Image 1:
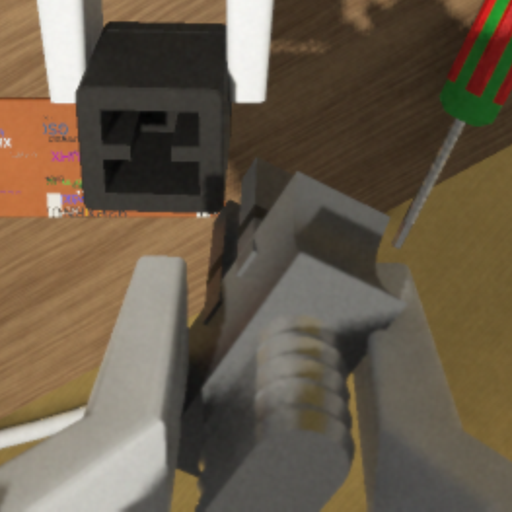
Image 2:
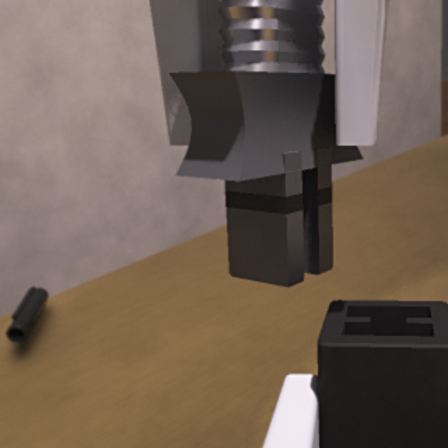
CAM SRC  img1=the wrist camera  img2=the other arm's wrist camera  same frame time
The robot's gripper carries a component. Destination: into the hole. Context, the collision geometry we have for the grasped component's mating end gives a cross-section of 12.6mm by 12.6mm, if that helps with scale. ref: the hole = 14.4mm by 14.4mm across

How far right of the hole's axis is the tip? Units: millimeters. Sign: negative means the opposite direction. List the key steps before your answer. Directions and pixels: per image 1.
Tip at x=273, y=206, hole at x=150, y=153
Gap along the axis ≈ 6.6 mm
Pushed straight in, it lands at x=273, y=180
Its miss has a component of 125.2 px right
Scale that way ≈ 6.75 px/mm
Offset = 125.2 / 6.75 = 18.5 mm
So: +18.5

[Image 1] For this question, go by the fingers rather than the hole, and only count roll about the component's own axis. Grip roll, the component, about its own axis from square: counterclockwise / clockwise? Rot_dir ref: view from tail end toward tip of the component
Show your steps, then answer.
Across its tip, its midline runs from x=236, y=188 to x=310, y=224
Square in the fingers, that would run from x=231, y=205 to x=315, y=207
So it's rolled about 28° clockwise
So: Clockwise

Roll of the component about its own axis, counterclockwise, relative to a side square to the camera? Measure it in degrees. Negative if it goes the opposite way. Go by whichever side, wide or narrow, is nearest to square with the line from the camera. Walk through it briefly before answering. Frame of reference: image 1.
Across its tip, its midline runs from x=236, y=188 to x=310, y=224
Square to the camera, that would run from x=231, y=206 to x=315, y=207
So it's rolled about 30° clockwise
So: -30

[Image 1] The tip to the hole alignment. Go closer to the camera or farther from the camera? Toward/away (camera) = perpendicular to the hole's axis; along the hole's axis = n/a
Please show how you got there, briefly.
Image 1: tip at x=273, y=206, hole at x=150, y=153
Image 2: tip at x=282, y=273, hole at x=388, y=319
Let g be the gap along the axis, d the offset away from image 1's camera, and s the offset to the right in image 1
s ≈ 18.6 mm
In image 1 it looks 3.4 mm out along the axis: 0.54 g + 0.83 d - 0.11 s = 3.4
In image 2 it looks 7.7 mm out along the axis: 0.94 g + 0.33 d + 0.04 s = 7.7
Solving: g = 6.6 mm, d = 2.3 mm
So: Closer

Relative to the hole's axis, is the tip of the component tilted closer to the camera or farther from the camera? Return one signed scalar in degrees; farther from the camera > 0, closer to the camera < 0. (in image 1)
+1

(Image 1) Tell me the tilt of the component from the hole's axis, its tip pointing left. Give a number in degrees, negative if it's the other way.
0

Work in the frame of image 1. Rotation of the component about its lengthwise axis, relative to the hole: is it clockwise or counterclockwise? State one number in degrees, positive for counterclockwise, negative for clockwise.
-28

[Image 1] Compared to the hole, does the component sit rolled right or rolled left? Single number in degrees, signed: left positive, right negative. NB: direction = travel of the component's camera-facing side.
-28
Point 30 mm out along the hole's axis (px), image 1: x=117, y=290
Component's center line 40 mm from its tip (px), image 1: x=272, y=436
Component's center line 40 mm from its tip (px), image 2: x=274, y=30
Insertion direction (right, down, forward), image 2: [0.01, 0.98, 0.18]
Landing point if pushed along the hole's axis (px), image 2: x=283, y=310
